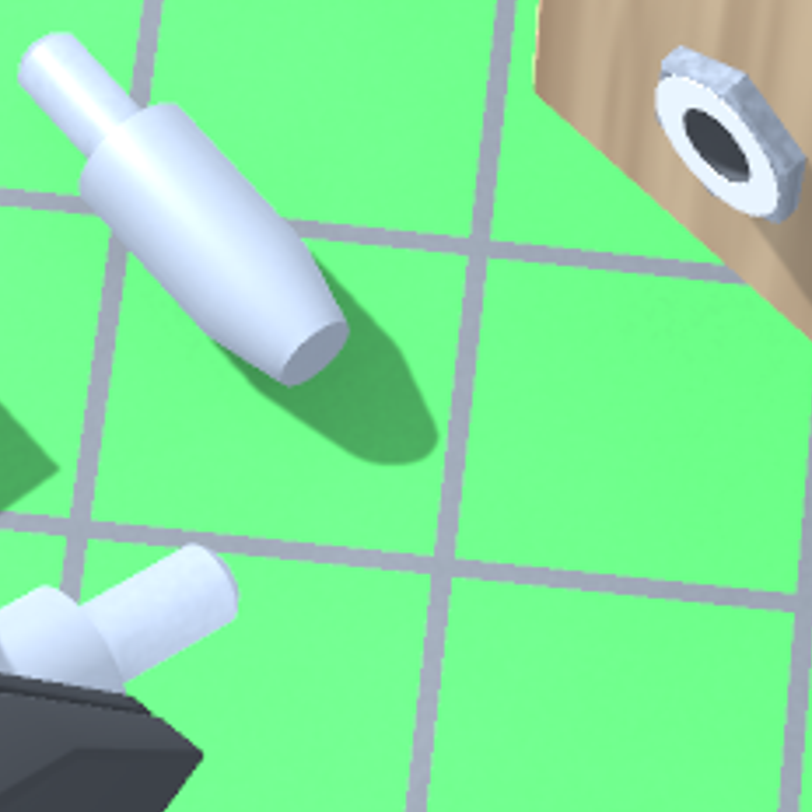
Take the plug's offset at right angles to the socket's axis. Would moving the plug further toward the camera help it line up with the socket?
No
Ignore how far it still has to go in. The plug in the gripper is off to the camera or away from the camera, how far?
To the camera, 1.0 mm.
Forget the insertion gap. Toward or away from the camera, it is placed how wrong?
Too much toward the camera
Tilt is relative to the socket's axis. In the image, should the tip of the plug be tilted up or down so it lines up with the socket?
up
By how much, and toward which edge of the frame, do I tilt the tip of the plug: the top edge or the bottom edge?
9.8° toward the top edge
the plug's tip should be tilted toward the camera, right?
yes
